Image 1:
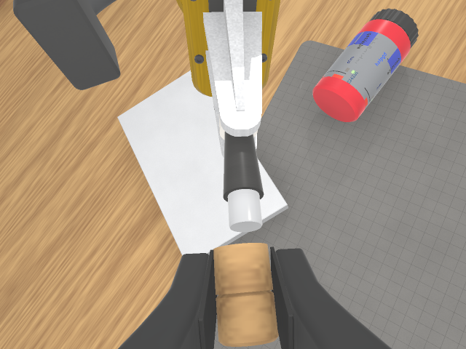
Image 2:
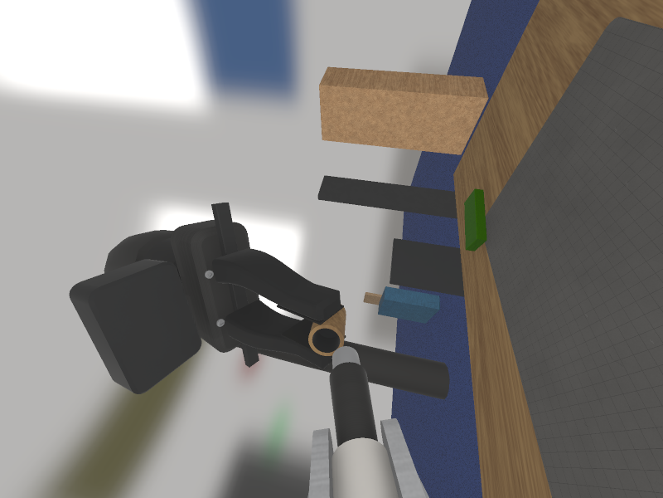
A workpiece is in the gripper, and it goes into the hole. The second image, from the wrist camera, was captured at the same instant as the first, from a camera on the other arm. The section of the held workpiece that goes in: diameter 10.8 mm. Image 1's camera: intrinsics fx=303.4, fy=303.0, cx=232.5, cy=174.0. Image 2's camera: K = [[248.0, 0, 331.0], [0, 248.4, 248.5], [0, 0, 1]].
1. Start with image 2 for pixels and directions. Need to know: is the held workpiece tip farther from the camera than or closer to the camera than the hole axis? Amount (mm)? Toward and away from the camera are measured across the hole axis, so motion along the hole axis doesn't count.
0.8 mm farther
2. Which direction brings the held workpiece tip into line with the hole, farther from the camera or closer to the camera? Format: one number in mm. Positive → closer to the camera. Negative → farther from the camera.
+0.8
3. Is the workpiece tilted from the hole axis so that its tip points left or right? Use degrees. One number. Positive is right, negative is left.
-8.4
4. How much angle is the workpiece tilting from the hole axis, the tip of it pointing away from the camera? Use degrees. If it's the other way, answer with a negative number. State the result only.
-0.1
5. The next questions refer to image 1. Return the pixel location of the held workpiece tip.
(245, 227)
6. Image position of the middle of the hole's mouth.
(240, 247)
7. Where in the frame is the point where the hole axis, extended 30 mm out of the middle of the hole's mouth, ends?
(231, 153)
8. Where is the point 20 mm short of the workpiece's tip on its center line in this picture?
(241, 173)
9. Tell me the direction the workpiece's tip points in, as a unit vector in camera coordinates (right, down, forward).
[0.05, 0.87, -0.49]
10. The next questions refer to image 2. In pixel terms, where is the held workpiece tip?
(345, 356)
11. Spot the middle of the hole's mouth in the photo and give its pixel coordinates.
(326, 340)
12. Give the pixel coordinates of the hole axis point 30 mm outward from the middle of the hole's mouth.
(314, 397)
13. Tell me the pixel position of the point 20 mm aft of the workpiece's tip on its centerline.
(351, 398)
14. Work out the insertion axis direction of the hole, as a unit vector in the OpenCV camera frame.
[0.10, -0.26, 0.96]
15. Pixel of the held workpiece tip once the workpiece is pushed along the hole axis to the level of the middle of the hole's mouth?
(346, 345)
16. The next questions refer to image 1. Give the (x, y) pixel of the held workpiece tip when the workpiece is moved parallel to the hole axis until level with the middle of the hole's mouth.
(248, 250)
